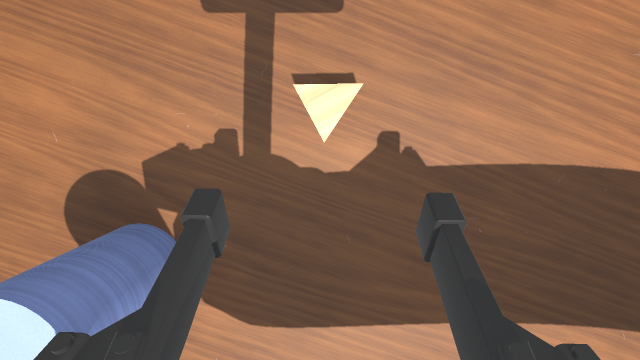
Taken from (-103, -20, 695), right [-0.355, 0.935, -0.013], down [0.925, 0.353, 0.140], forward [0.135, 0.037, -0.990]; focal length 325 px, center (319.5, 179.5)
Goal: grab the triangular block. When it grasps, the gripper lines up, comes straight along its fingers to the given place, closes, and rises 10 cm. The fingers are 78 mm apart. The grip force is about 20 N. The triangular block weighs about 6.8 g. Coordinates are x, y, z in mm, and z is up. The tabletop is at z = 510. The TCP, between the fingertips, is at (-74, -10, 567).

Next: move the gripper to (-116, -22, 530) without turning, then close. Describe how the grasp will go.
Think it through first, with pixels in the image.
Open fingertips: (252, 106) and (410, 108)
Their height above the table: 20 mm
Way in: clear.
The fingers overlap it by 10 mm from their tips.
They meet a corner or a slope.
That's too steep for friction to hold.
Answer: It slips out of the fingers as they lift.

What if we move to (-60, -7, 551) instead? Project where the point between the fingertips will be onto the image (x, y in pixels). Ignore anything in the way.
(317, 234)

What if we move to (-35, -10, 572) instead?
(288, 302)

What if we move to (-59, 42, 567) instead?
(427, 287)

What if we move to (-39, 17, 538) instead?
(347, 279)
